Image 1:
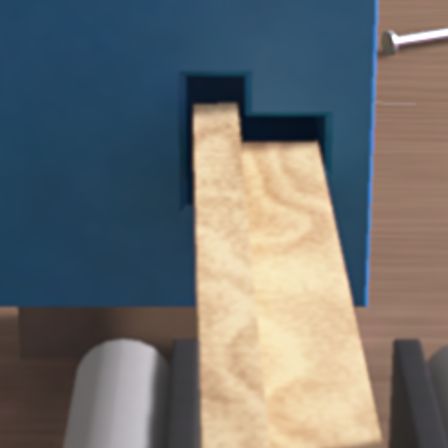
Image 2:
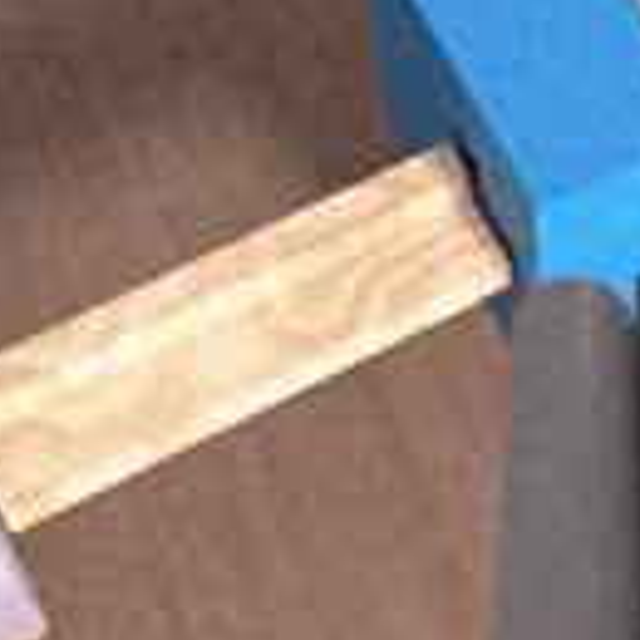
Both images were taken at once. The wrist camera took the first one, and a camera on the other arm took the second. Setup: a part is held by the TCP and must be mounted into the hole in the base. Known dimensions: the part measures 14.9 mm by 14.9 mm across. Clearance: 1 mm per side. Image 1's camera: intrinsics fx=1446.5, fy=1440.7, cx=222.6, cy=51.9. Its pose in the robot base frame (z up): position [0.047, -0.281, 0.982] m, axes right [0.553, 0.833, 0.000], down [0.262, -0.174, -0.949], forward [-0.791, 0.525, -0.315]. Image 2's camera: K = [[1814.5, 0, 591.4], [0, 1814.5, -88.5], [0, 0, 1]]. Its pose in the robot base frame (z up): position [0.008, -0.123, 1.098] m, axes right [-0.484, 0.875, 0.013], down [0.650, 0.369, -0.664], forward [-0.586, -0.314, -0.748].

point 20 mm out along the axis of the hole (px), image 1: (259, 212)
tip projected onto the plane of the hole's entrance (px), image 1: (255, 158)
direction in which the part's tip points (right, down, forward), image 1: [-0.03, -0.35, 0.93]
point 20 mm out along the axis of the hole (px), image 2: (324, 282)
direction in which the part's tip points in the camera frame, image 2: [0.87, -0.38, 0.30]
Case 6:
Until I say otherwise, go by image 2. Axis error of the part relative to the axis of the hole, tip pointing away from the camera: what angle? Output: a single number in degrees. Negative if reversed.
-1
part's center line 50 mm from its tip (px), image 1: (282, 395)
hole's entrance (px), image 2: (483, 213)
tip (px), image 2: (480, 224)
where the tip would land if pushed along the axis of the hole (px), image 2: (484, 222)
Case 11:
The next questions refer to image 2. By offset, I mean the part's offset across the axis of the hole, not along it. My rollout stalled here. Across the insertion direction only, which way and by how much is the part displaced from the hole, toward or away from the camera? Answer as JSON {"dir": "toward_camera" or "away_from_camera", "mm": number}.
{"dir": "away_from_camera", "mm": 2}
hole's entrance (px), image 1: (255, 143)
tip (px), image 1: (255, 160)
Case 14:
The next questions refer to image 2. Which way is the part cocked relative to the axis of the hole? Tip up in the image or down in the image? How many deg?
up, 3°
